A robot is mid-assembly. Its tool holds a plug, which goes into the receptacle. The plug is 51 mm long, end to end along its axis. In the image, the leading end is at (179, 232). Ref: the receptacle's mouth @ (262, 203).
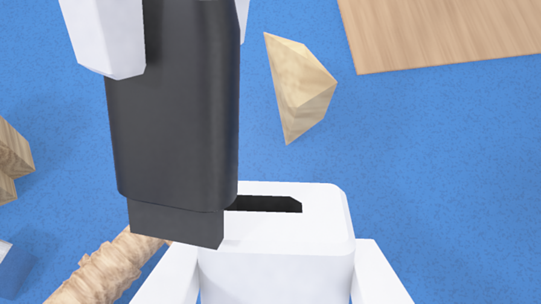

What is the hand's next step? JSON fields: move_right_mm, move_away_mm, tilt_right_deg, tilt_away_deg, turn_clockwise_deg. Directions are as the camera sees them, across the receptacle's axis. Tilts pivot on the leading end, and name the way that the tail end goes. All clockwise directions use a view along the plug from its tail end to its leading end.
{"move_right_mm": 19.9, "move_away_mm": 14.2, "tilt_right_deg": -2, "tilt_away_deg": 0, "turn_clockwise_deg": -12}
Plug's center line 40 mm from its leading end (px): (170, 55)
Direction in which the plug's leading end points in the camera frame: [-0.05, 0.89, 0.45]
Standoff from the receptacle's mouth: 2.9 mm
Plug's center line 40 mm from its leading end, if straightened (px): (164, 55)
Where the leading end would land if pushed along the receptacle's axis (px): (180, 242)
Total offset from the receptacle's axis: 24.4 mm
